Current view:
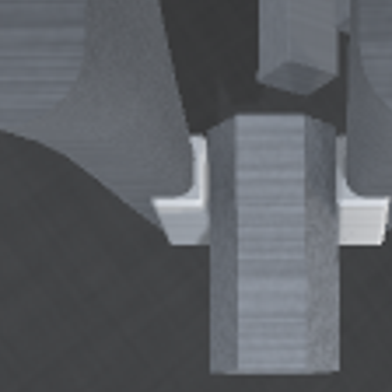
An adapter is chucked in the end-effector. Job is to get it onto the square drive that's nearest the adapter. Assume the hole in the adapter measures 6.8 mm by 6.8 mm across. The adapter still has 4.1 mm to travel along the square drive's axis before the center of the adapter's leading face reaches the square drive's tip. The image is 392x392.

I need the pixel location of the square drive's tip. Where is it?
(297, 78)
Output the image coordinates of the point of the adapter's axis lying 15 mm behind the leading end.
(274, 265)
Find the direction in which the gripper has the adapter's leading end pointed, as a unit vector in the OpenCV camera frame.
[-0.01, -1.00, 0.04]
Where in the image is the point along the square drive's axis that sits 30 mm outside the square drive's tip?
(296, 355)
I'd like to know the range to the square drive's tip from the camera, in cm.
12.8 cm
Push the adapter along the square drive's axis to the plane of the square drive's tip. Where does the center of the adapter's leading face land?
(272, 91)
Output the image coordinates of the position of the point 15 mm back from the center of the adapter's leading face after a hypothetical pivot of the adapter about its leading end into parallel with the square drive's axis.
(271, 261)
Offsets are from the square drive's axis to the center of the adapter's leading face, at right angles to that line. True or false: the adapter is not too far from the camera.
False
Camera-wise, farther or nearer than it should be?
Farther
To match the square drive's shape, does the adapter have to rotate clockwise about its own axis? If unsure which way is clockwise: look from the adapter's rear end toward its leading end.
yes
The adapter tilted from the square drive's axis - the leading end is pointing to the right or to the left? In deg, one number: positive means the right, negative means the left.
-1
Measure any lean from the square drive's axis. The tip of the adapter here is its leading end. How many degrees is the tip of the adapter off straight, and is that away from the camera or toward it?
8°, toward the camera
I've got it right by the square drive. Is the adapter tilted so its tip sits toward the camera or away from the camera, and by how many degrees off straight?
Tip toward the camera, 8°
